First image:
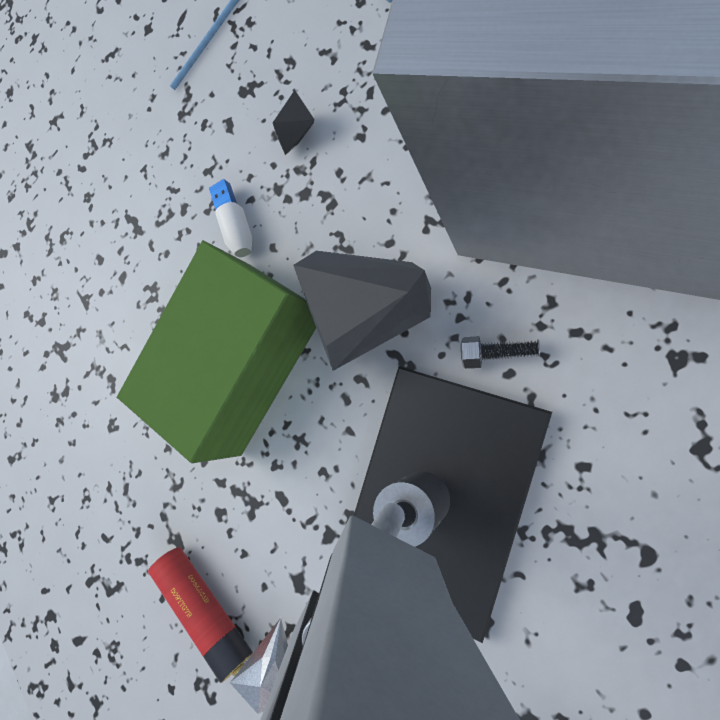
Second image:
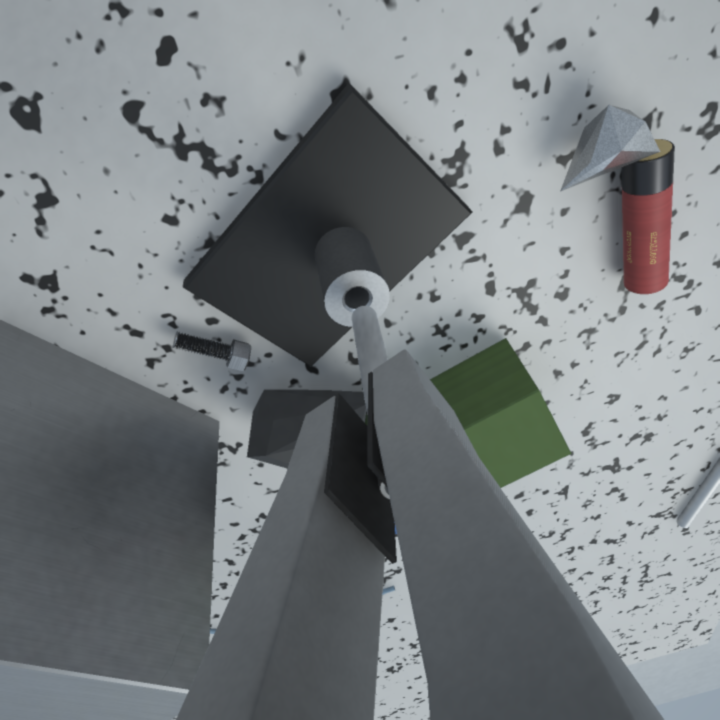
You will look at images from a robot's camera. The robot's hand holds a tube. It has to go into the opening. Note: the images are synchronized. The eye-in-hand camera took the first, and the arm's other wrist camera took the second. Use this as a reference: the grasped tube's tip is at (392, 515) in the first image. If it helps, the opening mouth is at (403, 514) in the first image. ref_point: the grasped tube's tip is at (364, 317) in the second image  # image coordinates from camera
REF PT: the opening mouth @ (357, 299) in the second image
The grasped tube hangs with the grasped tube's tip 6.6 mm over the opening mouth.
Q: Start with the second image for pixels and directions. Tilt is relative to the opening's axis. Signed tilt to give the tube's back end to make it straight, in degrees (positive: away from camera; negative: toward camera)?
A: +8°

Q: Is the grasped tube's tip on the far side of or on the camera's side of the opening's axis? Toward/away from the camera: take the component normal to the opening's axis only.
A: far side

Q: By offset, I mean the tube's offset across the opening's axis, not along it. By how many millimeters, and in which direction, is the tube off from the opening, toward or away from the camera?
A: 1.6 mm away from the camera

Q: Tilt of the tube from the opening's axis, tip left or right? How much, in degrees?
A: 3° right
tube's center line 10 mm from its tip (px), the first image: (386, 527)
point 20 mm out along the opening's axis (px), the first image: (382, 531)
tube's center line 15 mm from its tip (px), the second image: (370, 345)
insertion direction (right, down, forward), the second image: [-0.17, -0.62, 0.77]
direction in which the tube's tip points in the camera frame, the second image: [-0.09, -0.53, 0.85]
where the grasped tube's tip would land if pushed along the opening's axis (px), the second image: (360, 304)
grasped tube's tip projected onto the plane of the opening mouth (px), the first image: (398, 510)

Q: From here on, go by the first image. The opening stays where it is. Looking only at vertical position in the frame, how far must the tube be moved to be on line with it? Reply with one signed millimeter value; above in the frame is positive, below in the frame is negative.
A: -1.0 mm

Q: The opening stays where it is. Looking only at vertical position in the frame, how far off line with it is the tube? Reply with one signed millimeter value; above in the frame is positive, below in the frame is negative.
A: +1.0 mm
